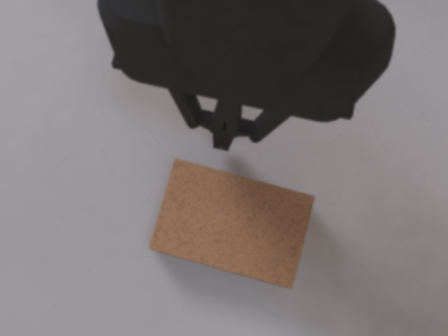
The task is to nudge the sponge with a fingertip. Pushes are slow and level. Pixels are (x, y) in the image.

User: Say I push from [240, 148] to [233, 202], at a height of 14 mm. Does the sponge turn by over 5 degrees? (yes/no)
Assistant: no

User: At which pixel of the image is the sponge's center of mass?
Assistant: [231, 224]
